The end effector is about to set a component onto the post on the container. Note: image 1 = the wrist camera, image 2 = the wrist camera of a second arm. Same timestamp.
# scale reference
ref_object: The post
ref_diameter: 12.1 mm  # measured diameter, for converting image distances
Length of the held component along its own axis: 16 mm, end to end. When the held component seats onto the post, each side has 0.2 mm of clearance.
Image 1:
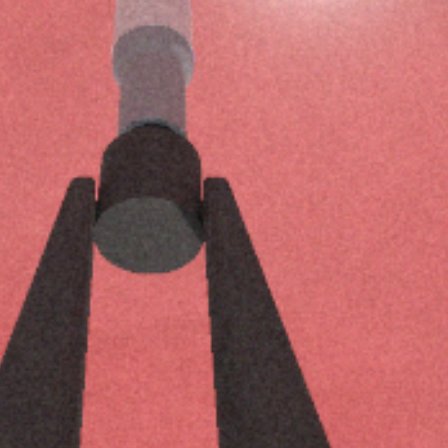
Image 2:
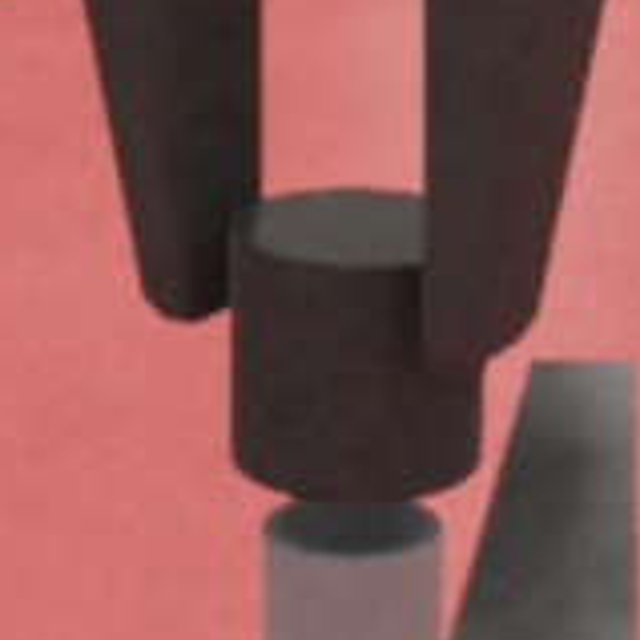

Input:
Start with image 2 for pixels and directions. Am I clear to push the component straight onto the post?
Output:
Yes. It's lined up and straight, so guide it straight on.
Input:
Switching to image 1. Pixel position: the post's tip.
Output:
[152, 145]
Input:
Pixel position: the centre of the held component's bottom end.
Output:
[151, 164]
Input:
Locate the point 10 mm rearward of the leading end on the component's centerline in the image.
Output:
[149, 209]
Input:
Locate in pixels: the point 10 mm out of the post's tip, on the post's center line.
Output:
[151, 187]
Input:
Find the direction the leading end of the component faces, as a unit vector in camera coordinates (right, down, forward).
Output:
[0.03, -0.56, 0.83]
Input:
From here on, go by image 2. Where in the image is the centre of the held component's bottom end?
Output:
[356, 457]
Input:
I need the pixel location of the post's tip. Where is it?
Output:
[353, 523]
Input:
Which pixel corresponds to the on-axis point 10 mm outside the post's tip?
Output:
[353, 378]
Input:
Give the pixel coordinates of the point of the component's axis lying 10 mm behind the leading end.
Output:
[359, 311]
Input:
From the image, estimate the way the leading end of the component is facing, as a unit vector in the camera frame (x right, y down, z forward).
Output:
[-0.05, 0.93, 0.36]
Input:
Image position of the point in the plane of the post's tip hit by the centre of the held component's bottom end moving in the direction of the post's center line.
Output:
[356, 522]
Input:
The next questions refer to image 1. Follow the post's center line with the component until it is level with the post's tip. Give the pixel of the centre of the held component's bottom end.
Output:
[151, 146]
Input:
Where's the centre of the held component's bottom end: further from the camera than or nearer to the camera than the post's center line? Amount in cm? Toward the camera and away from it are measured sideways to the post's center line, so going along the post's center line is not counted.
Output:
Further, 0.02 cm
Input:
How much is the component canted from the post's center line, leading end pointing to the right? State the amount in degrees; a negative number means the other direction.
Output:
1
